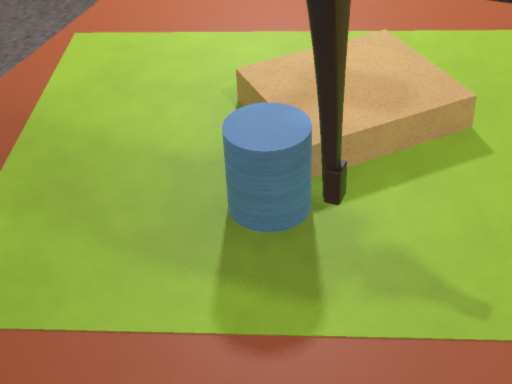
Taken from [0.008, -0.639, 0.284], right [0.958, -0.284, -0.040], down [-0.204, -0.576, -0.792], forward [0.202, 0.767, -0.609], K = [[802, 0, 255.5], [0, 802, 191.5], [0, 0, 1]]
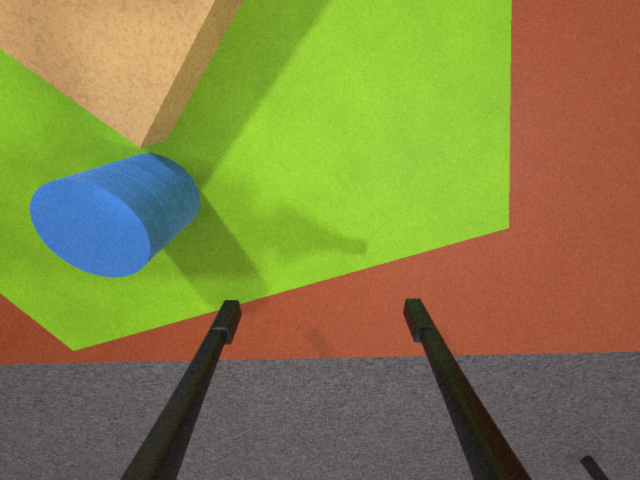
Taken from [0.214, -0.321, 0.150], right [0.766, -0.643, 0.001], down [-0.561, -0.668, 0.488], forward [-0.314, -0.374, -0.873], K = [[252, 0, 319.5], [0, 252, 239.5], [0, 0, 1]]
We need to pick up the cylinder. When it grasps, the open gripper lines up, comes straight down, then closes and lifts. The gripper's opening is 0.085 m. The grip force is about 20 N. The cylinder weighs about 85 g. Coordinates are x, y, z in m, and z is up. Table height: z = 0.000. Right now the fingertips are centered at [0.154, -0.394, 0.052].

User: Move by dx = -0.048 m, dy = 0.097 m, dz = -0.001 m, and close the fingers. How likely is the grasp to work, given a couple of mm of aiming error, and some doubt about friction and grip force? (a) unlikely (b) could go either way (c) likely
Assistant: b

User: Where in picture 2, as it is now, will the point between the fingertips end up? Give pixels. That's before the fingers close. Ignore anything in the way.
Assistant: [98, 231]
